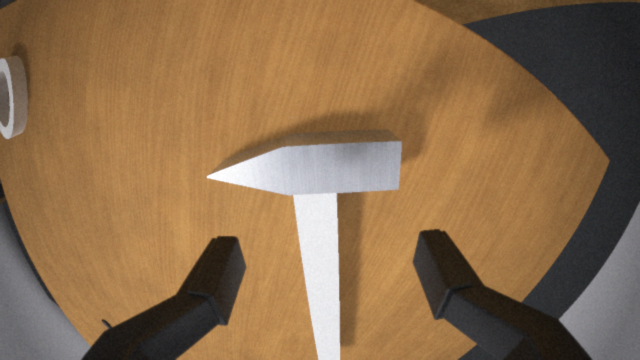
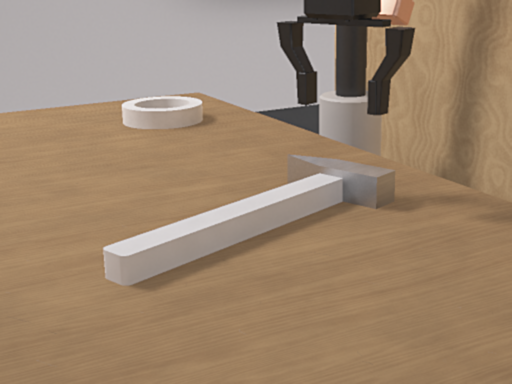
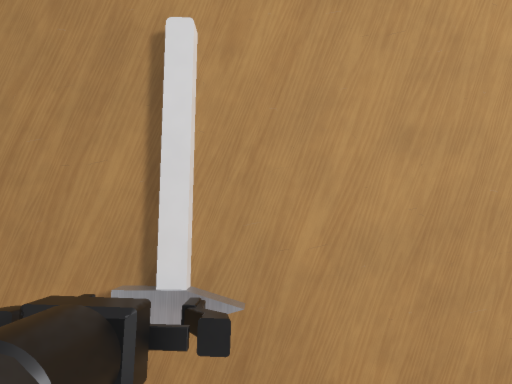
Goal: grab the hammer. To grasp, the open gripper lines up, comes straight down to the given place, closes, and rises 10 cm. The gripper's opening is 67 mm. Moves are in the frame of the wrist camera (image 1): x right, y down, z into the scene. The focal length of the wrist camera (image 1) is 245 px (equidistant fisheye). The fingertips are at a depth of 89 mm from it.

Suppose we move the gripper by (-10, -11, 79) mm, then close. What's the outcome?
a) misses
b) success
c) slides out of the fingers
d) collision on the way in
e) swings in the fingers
b

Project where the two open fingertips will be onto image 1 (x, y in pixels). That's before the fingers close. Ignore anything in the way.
(263, 204) and (359, 202)

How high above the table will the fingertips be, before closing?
8 mm

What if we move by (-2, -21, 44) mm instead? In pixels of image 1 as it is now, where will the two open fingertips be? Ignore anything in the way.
(262, 193) and (384, 189)

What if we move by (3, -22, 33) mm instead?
(265, 192) and (397, 187)
